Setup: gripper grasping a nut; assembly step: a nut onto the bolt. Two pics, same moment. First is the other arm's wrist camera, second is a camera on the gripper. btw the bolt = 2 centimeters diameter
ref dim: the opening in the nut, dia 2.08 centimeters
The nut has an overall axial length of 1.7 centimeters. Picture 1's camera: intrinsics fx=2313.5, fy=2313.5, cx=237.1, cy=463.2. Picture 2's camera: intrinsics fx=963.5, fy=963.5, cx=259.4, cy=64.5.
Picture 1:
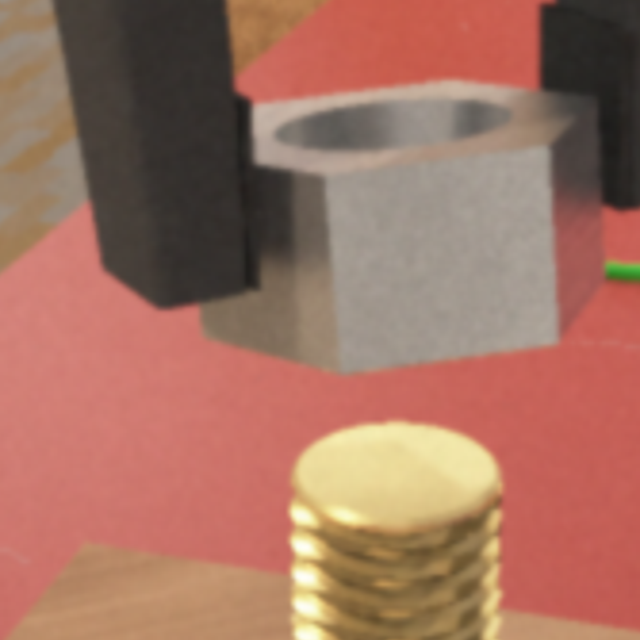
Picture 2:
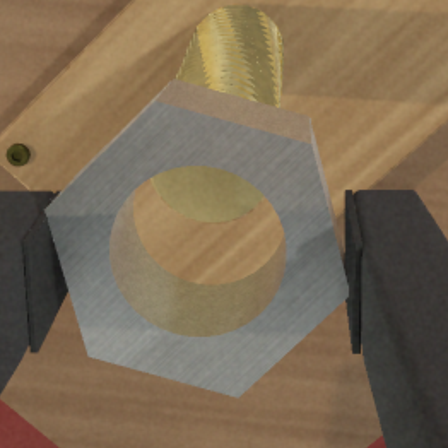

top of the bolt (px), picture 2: (211, 167)
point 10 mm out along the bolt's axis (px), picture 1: (396, 371)
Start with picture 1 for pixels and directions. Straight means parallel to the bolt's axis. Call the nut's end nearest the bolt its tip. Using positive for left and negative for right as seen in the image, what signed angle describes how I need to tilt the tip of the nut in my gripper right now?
4°
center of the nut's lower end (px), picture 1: (406, 311)
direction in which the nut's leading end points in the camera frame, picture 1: [0.09, 0.94, 0.34]
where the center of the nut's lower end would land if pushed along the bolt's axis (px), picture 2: (219, 164)
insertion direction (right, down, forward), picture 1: [0.03, 0.88, 0.48]
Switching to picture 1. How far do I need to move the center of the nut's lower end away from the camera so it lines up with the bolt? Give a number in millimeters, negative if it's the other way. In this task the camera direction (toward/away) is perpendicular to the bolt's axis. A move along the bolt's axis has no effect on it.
-1
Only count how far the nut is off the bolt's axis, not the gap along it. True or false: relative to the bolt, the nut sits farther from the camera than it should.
True
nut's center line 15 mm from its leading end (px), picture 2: (199, 246)
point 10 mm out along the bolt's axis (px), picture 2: (204, 195)
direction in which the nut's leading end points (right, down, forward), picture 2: [0.04, -0.14, 0.99]
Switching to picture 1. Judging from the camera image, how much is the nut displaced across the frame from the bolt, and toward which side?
1 mm toward the right
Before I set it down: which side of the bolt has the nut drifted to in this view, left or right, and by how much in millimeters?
Right, 1 millimeter
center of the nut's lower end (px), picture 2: (210, 210)
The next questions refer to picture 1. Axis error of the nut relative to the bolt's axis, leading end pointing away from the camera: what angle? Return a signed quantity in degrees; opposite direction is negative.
-8
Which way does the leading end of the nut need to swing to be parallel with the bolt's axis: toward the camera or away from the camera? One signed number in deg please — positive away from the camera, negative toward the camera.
+8
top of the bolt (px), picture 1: (395, 469)
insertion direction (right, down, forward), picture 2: [0.04, -0.30, 0.95]
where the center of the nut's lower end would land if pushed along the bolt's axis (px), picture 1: (405, 464)
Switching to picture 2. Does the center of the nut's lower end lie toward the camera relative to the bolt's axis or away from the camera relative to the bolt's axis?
toward
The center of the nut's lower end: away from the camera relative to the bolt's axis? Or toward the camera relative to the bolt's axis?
toward
